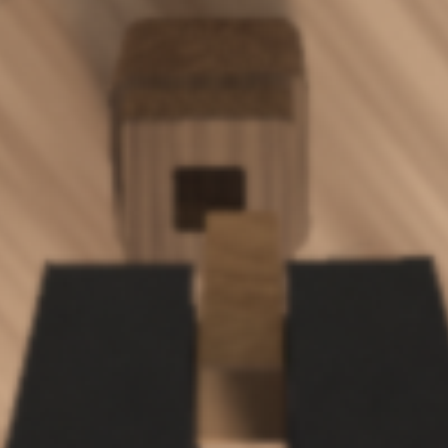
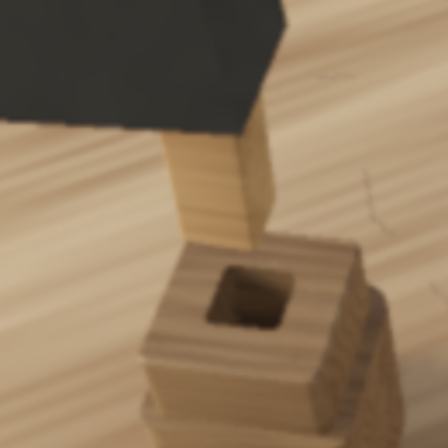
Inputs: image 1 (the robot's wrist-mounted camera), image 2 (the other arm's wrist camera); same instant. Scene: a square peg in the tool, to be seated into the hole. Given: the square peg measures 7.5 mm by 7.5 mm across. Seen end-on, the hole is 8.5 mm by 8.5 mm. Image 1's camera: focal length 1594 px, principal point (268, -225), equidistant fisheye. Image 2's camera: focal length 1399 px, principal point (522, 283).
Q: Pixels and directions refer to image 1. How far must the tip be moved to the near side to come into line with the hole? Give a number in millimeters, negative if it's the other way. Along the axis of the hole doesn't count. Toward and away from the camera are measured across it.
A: -2

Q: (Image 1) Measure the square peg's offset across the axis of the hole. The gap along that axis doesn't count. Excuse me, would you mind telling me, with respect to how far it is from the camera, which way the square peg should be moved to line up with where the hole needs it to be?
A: Farther from the camera

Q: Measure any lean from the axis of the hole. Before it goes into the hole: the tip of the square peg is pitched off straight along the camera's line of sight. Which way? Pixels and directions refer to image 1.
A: Away from the lens

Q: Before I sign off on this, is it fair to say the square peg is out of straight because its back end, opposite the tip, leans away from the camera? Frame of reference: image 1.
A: No
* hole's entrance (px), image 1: (209, 199)
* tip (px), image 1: (243, 243)
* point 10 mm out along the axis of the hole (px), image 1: (207, 235)
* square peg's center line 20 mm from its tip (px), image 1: (242, 319)
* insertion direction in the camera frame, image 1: [-0.02, -0.14, 0.99]
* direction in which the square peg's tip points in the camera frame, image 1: [-0.01, -0.07, 1.00]
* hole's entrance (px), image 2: (251, 297)
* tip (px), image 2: (230, 220)
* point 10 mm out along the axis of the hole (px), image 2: (234, 235)
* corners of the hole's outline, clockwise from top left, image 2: (225, 264), (299, 272), (278, 332), (202, 323)
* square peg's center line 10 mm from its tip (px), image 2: (217, 146)
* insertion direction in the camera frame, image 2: [0.03, 0.65, 0.76]
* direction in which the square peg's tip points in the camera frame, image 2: [-0.04, 0.64, 0.76]
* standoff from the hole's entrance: 17 mm
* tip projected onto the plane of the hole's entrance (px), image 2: (259, 327)
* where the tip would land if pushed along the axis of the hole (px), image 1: (242, 183)
